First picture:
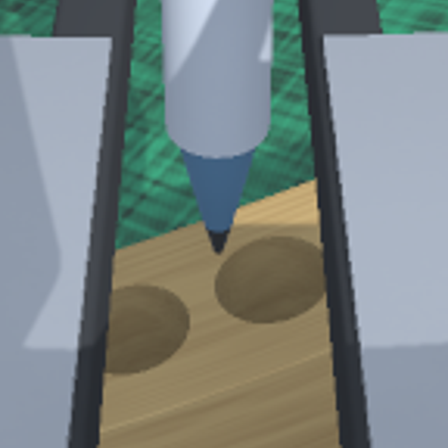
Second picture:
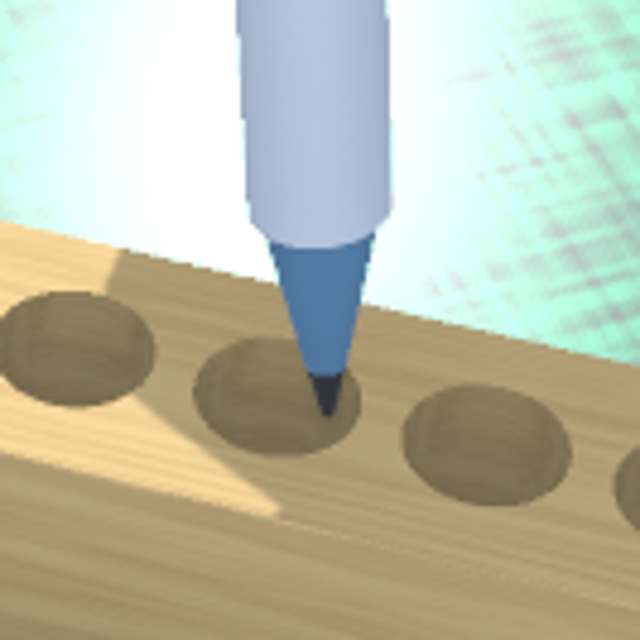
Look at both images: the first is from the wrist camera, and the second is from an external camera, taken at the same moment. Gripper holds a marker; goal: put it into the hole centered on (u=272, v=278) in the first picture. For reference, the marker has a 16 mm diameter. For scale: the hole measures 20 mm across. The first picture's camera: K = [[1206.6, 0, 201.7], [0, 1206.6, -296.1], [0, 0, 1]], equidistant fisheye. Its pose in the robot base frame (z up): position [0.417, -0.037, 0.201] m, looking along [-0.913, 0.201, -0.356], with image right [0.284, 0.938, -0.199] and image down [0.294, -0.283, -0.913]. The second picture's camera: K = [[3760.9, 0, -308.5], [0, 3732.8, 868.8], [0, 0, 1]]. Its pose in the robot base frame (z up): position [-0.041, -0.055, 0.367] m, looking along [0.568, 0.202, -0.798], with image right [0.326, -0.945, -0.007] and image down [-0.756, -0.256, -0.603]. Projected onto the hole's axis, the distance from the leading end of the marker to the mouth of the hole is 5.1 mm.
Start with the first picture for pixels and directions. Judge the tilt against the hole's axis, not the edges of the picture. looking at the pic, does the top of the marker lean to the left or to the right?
right
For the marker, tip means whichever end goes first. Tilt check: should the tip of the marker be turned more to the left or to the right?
right
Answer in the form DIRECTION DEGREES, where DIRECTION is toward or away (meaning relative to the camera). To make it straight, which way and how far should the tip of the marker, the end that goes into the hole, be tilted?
toward 2.6
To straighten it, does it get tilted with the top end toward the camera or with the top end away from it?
Top away
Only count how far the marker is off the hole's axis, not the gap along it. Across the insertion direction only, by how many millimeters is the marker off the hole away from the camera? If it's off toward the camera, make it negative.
+5 mm
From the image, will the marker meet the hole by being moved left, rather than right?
No
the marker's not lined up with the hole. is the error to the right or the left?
to the left
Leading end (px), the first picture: [218, 250]
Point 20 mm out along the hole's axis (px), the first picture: [251, 199]
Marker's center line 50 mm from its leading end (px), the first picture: [217, 20]
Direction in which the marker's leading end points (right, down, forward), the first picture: [0.01, 0.93, 0.38]
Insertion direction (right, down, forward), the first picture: [0.20, 0.91, 0.36]
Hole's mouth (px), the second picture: [277, 396]
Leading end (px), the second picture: [328, 412]
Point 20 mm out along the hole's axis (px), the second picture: [297, 274]
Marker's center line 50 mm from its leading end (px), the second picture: [313, 53]
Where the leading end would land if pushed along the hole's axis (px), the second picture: [322, 443]
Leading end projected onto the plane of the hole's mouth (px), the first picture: [224, 270]
